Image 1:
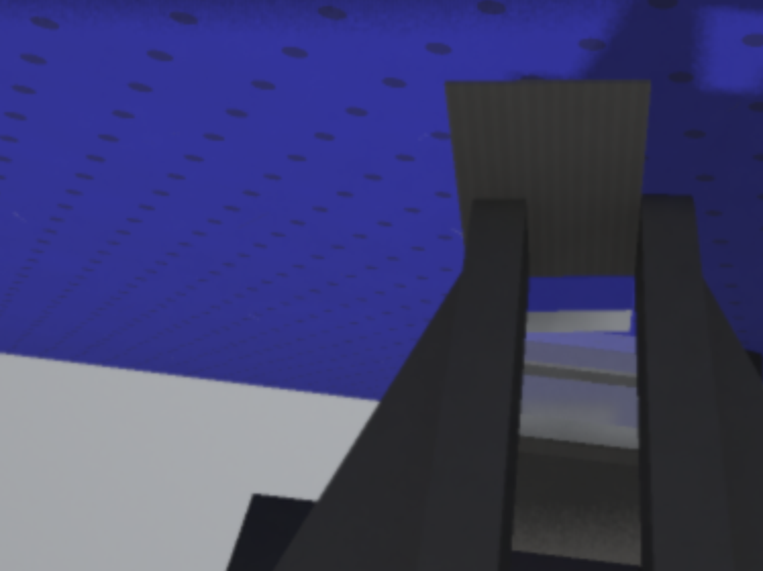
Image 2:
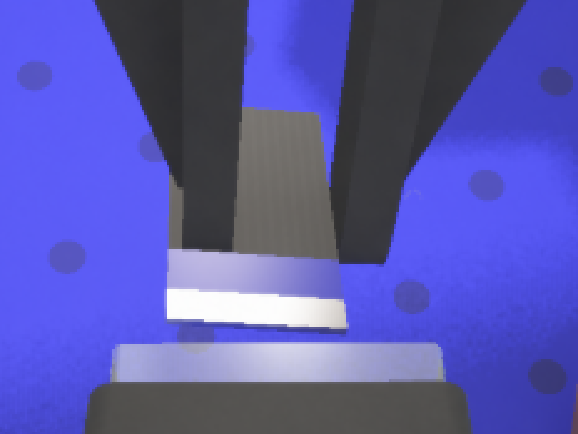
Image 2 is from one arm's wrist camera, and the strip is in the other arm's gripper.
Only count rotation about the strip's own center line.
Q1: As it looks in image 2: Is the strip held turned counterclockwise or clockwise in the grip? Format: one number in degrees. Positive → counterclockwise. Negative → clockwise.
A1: -2
